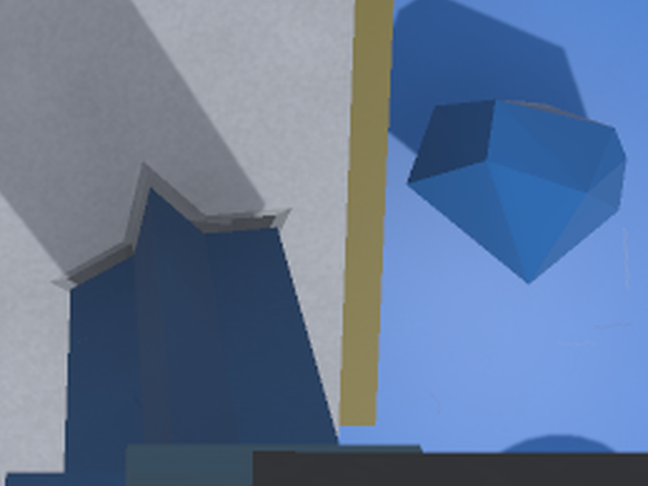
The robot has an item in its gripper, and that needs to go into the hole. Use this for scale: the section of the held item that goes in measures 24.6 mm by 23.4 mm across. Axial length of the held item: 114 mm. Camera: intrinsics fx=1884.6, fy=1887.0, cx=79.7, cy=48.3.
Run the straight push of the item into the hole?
Yes. It's lined up and straight, so push it straight in.
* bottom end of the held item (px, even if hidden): (183, 287)
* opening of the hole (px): (182, 282)
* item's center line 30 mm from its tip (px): (197, 396)
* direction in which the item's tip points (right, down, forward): [0.01, -0.23, 0.97]
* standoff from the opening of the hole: 2 mm
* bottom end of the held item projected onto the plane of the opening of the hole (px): (182, 280)
